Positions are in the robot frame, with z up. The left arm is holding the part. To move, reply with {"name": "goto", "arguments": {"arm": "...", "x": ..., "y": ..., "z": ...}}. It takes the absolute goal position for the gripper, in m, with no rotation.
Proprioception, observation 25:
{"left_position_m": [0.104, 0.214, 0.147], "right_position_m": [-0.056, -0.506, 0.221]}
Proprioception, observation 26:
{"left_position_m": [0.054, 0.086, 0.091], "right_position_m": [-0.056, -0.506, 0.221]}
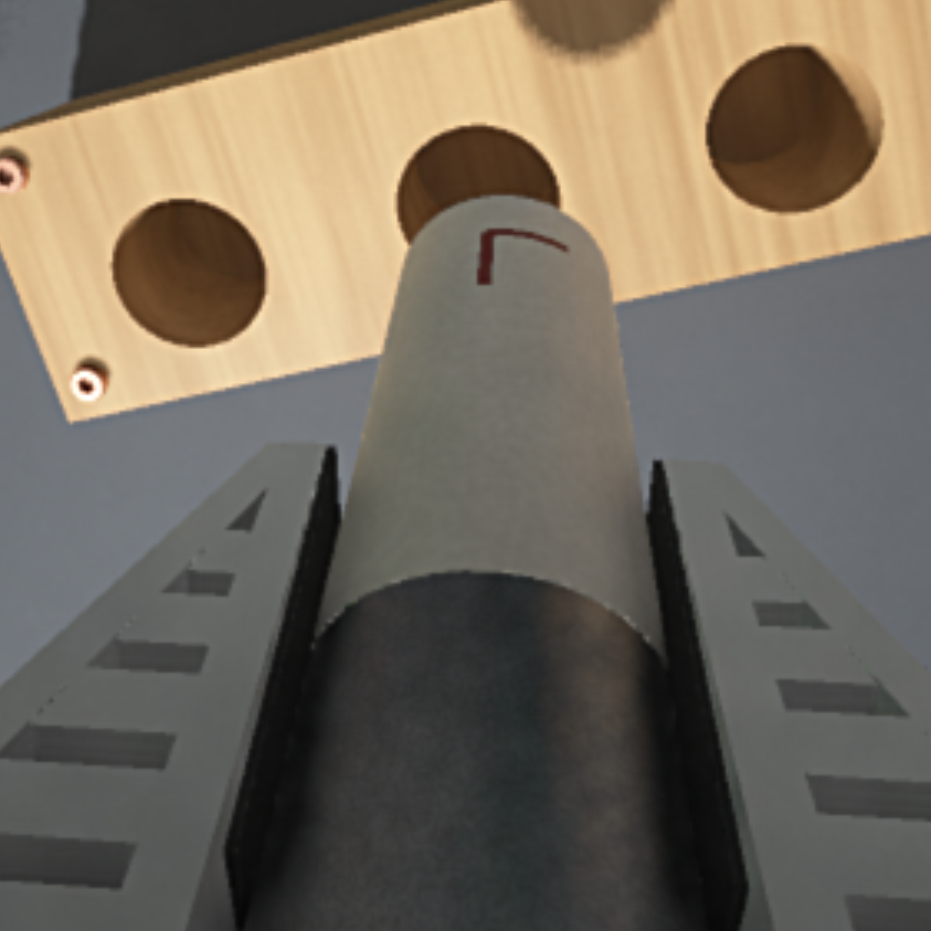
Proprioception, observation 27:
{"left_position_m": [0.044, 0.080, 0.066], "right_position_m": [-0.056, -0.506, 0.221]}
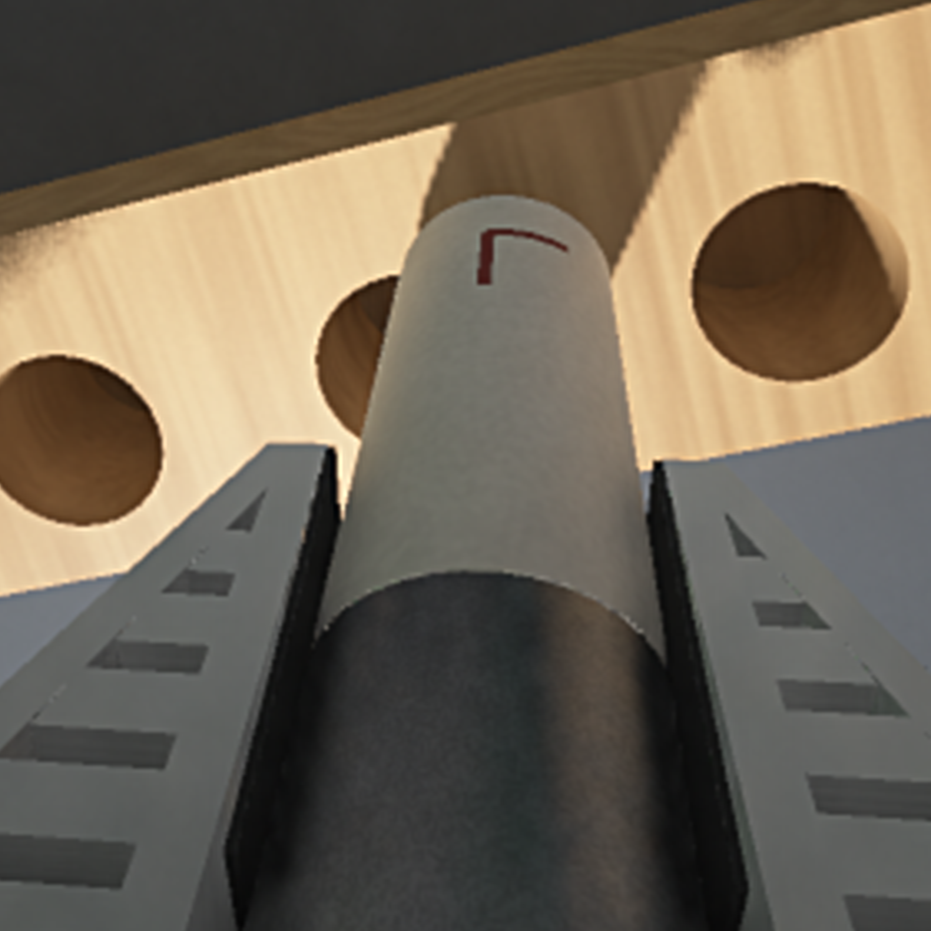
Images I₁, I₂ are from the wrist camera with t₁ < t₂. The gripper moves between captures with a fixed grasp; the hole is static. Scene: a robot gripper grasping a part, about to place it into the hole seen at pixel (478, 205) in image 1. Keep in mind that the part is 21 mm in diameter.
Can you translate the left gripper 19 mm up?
{"name": "goto", "arguments": {"arm": "left", "x": 0.044, "y": 0.080, "z": 0.085}}
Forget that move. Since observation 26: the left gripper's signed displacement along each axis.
[-0.010, -0.006, -0.025]
